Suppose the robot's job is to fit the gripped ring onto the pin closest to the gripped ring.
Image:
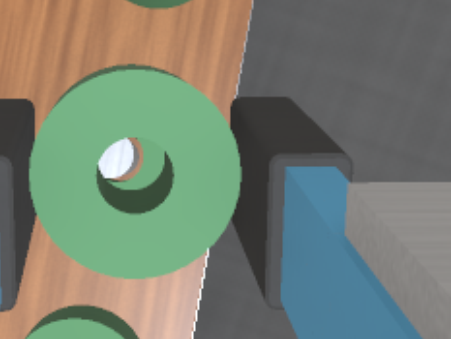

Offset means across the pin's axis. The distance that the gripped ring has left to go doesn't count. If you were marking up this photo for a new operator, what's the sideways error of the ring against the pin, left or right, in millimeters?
Right, 4.2 mm
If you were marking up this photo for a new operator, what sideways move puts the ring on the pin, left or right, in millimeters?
Left, 4.2 mm
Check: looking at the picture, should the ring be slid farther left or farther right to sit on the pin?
Farther left
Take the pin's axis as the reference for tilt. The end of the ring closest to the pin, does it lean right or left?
It leans left.
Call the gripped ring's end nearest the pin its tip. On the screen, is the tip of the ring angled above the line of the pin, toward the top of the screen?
Yes
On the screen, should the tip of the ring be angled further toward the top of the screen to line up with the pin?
No
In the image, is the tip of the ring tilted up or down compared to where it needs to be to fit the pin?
up
